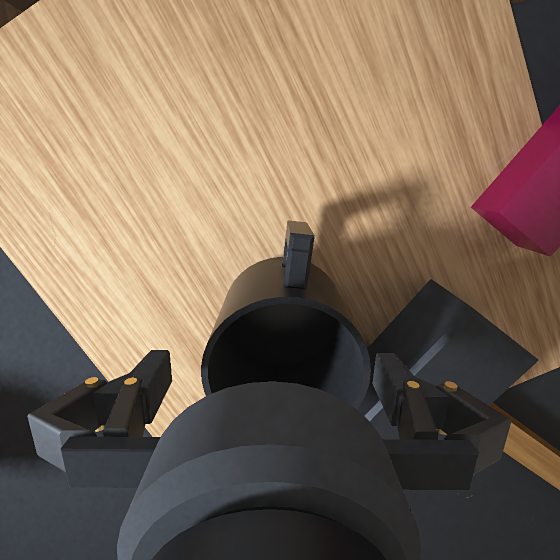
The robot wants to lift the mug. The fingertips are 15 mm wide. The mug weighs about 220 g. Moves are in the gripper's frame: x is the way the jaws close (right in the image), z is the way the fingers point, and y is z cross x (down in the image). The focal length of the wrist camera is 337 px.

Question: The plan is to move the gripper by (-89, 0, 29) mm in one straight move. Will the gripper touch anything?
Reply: Yes

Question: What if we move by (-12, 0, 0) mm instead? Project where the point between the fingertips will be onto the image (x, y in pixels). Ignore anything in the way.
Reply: (247, 367)

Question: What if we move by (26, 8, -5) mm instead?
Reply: (327, 388)
